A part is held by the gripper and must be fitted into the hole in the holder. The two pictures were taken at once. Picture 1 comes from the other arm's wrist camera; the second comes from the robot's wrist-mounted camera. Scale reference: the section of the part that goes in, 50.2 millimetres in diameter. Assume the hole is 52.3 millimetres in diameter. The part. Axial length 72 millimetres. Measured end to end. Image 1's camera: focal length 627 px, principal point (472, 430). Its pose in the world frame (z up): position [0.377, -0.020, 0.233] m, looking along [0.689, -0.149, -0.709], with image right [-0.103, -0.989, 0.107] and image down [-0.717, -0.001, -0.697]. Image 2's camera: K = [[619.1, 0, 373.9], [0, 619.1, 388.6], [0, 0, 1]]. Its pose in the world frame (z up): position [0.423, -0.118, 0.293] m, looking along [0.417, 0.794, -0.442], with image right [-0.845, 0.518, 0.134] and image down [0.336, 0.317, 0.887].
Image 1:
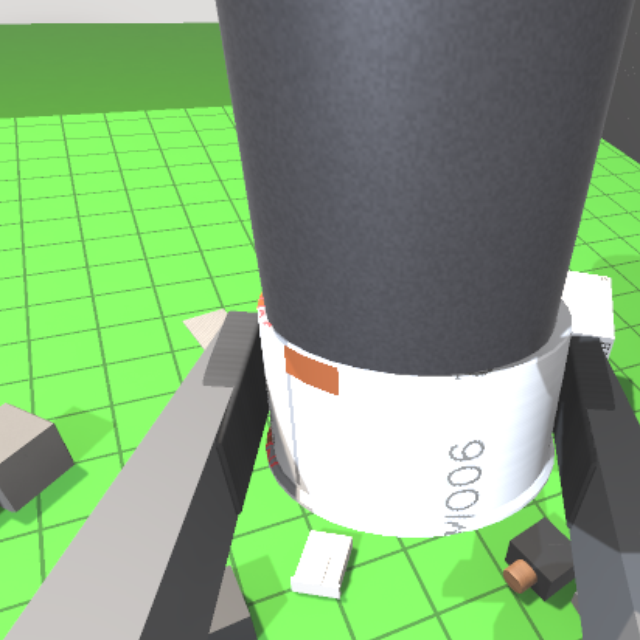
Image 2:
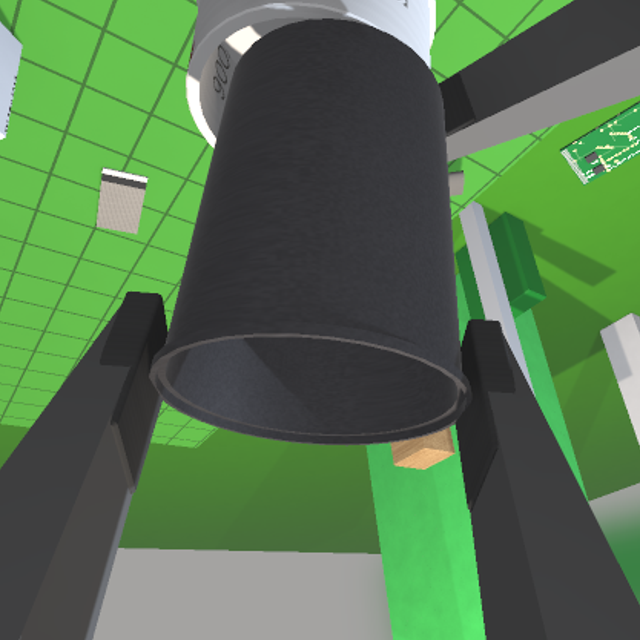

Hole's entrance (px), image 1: (419, 300)
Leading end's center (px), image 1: (413, 306)
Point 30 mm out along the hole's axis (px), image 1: (426, 126)
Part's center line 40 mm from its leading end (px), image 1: (425, 42)
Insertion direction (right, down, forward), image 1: [-0.09, 0.82, 0.56]
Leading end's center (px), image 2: (337, 115)
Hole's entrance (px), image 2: (310, 116)
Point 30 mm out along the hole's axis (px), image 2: (301, 219)
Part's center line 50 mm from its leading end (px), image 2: (321, 301)
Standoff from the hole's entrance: 1.9 mm
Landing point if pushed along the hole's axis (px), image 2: (337, 108)
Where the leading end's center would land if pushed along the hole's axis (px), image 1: (413, 316)
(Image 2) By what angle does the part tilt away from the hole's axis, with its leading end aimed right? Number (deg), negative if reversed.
1
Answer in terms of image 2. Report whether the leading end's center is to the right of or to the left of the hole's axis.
Right
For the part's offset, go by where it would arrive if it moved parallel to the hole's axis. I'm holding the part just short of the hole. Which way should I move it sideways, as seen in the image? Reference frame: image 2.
Left.
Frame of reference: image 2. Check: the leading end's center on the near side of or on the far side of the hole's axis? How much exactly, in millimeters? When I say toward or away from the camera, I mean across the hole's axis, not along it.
Near side, 3.3 mm
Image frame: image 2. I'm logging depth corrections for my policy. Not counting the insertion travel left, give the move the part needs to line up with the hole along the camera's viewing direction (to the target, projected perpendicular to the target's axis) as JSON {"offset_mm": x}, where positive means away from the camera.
{"offset_mm": 3.3}
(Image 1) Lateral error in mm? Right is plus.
-1.0 mm
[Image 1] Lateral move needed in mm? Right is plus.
1.0 mm
